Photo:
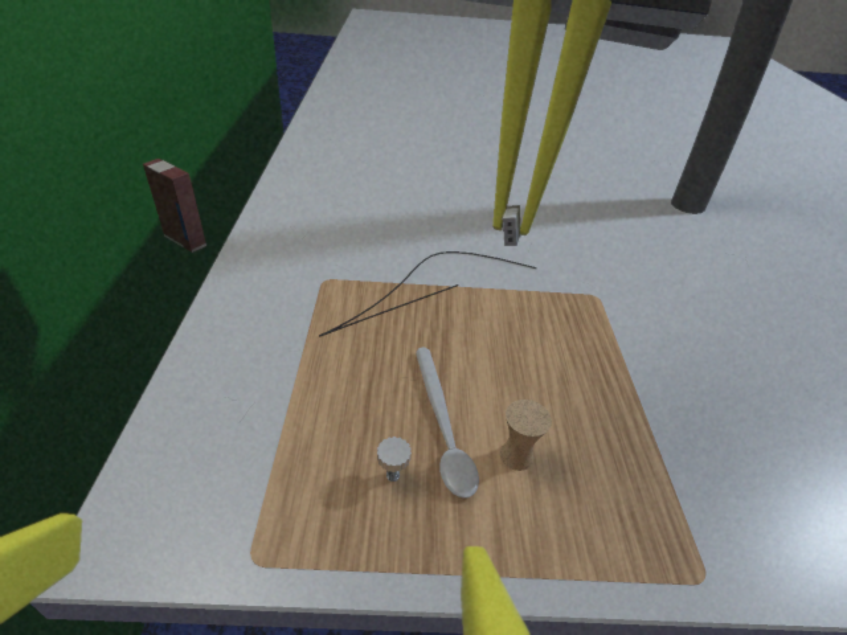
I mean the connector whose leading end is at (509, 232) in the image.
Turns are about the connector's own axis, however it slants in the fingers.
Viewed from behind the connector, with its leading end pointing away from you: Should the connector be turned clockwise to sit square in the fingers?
No
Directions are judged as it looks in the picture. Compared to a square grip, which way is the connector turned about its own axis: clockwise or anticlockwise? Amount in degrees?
Anticlockwise, 14°
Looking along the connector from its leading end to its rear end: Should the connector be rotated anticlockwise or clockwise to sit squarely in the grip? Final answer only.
Clockwise
